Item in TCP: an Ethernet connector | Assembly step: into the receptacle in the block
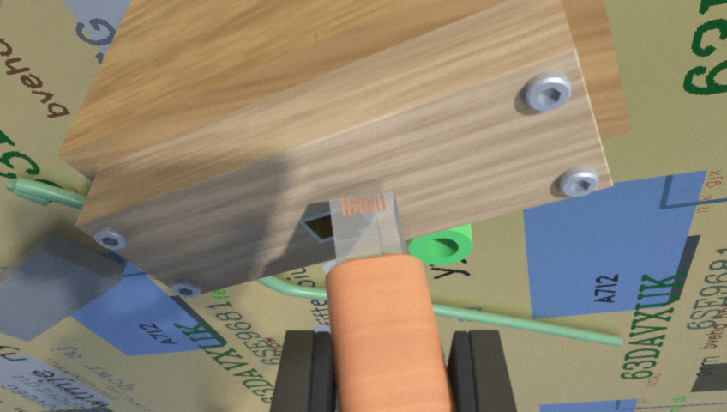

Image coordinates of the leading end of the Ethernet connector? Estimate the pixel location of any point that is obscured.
(362, 205)
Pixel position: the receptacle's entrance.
(337, 223)
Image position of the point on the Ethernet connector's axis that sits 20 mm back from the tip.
(378, 304)
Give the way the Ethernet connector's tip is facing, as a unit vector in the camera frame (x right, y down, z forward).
[-0.14, -0.79, 0.60]
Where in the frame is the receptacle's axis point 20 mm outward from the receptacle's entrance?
(331, 311)
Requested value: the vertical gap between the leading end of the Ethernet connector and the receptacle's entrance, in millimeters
5.6 mm
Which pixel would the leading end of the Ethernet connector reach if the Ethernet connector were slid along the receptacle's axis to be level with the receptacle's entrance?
(363, 182)
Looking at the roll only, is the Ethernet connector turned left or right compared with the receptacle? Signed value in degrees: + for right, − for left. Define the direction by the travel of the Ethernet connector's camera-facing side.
25.0
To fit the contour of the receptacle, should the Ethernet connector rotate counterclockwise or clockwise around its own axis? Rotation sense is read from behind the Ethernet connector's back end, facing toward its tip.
Counterclockwise
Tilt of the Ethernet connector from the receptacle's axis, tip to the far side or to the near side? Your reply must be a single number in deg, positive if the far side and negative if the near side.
-0.1
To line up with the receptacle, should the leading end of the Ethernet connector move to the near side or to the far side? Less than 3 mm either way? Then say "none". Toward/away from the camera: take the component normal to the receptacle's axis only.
Far side
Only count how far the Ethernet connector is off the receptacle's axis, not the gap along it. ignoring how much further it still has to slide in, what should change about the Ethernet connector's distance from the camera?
make it farther
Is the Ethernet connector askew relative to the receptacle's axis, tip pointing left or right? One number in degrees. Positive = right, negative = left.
-9.3
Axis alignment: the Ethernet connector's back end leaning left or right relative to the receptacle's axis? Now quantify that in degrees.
Right, 9.3°
